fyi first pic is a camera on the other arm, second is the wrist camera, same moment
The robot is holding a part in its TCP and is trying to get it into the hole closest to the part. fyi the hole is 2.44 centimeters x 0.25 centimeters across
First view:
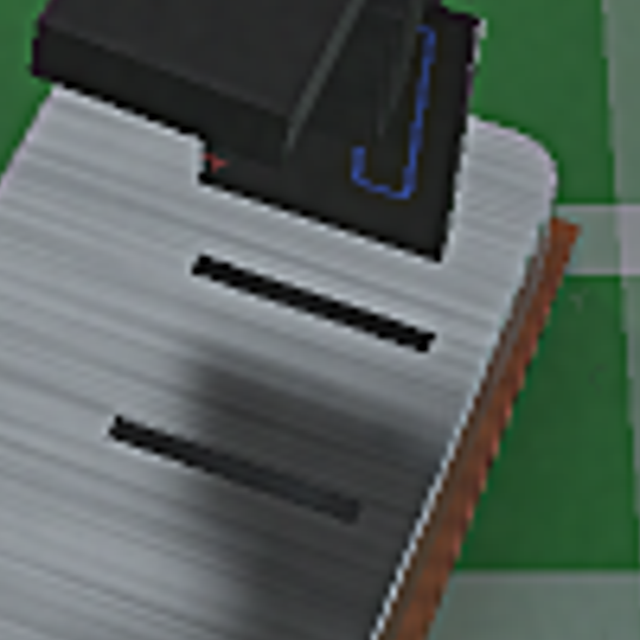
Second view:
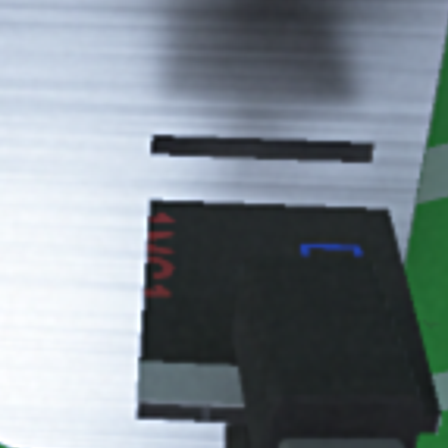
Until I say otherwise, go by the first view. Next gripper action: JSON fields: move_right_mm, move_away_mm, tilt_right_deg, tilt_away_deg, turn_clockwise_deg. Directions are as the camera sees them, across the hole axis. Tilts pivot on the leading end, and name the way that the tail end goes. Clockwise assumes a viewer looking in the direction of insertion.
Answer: {"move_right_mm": 0.0, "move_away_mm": 0.0, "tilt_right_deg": 0, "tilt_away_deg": 0, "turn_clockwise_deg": 0}
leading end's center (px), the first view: (322, 215)
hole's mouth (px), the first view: (311, 303)
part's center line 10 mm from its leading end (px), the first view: (330, 147)
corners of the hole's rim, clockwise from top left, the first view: (199, 253), (435, 334), (426, 353), (189, 272)
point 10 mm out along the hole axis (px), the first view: (319, 238)
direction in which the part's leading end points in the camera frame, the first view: [-0.08, 0.71, 0.70]
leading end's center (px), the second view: (267, 211)
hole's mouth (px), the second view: (261, 148)
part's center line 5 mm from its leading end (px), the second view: (269, 237)
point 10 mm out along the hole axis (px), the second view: (265, 194)
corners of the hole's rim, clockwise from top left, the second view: (151, 134), (374, 142), (371, 163), (150, 155)
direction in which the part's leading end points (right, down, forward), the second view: [0.08, -0.58, 0.81]
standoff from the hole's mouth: 13.5 mm
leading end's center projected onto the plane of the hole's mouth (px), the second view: (261, 149)
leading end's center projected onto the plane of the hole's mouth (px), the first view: (311, 303)
